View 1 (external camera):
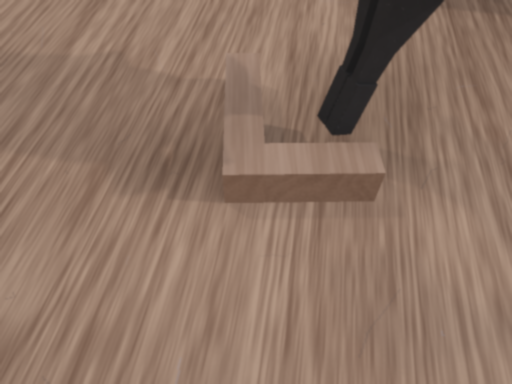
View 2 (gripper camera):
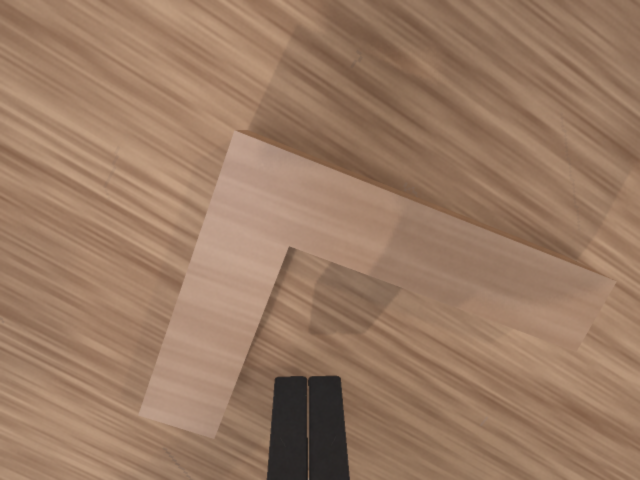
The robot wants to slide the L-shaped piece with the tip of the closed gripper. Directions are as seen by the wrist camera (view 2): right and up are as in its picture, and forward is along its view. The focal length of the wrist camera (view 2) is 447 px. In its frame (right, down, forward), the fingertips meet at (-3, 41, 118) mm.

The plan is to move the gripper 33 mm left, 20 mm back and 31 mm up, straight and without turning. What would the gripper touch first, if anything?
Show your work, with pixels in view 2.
Path of the gripper's tip: (307, 392) to (153, 283)
Height above the table: 15 mm to 26 mm
After 12 mm, a finger hits the L-shaped piece at (243, 356).
Answer: The L-shaped piece

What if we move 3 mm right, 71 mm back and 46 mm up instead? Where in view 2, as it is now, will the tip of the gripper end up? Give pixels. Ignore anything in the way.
(315, 184)
